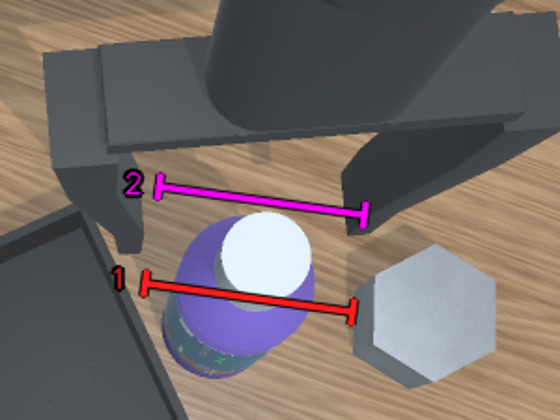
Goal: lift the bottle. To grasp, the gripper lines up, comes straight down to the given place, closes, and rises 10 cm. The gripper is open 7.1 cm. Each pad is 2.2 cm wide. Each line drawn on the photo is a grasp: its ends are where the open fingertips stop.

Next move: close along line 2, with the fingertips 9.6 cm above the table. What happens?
It slips out as the fingers close.
